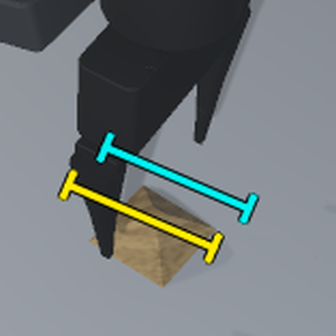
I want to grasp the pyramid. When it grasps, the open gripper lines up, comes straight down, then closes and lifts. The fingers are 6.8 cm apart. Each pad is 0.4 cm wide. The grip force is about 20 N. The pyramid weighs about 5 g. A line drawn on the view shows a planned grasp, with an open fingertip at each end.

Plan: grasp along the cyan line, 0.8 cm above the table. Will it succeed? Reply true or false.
false
